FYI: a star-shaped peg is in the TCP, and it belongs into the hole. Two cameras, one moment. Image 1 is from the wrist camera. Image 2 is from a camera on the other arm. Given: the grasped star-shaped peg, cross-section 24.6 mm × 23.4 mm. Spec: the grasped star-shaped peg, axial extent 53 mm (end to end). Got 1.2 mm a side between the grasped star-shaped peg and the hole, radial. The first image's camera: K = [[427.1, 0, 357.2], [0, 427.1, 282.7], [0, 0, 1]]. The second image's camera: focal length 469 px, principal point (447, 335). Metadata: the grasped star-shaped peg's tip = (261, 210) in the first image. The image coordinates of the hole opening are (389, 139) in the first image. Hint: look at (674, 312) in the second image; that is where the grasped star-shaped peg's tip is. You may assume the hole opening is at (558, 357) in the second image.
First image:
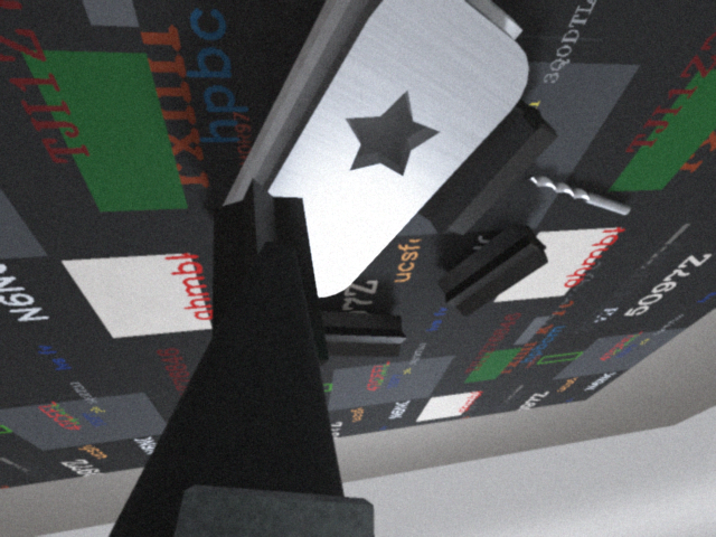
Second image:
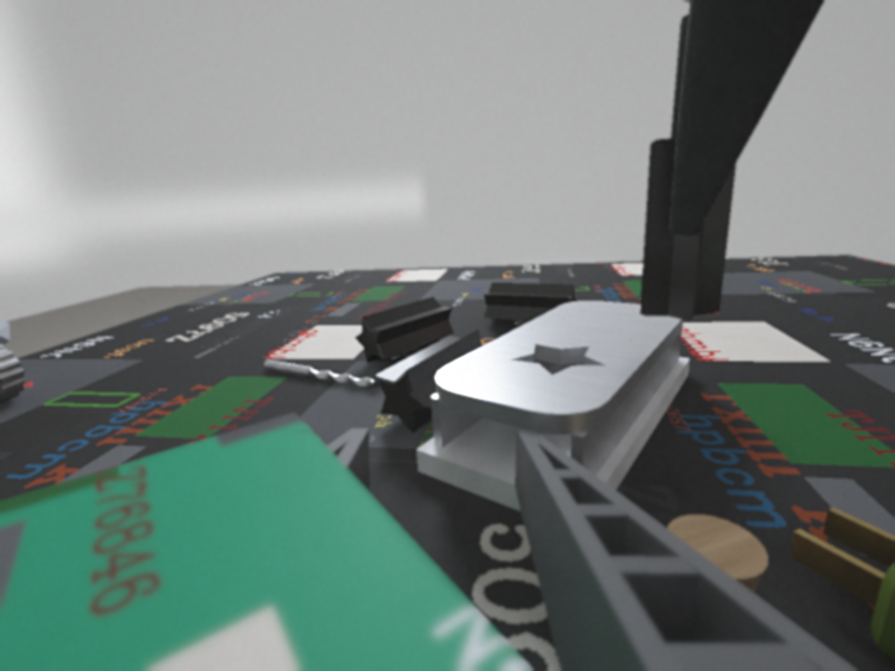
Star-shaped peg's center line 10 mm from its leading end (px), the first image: (263, 236)
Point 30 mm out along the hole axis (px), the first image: (416, 212)
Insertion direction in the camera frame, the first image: [-0.18, -0.80, 0.58]
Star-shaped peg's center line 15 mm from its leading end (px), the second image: (678, 266)
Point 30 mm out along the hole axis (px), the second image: (559, 262)
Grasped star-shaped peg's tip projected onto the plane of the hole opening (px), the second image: (671, 341)
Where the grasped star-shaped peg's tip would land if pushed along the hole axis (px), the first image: (259, 187)

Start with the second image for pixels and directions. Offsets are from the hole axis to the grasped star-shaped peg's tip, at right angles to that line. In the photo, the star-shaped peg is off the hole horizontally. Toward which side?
The right side

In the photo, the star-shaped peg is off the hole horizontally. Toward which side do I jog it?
The left side

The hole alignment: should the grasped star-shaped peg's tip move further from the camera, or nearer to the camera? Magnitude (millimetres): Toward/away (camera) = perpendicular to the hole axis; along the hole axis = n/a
22 mm nearer

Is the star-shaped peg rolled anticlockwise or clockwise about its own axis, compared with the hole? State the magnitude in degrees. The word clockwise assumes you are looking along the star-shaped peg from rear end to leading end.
15° anticlockwise
